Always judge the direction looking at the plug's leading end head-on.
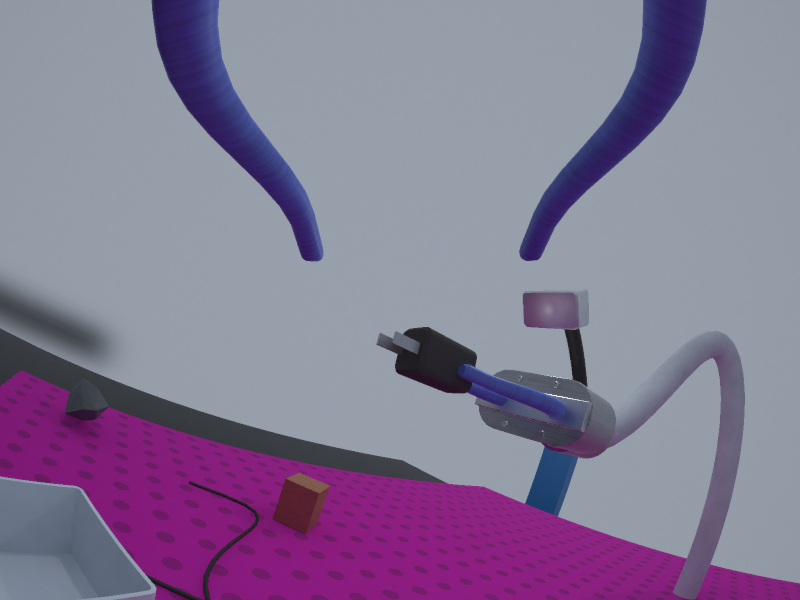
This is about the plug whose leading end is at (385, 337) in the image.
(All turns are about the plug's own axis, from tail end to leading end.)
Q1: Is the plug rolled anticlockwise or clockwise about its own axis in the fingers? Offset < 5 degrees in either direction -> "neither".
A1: anticlockwise
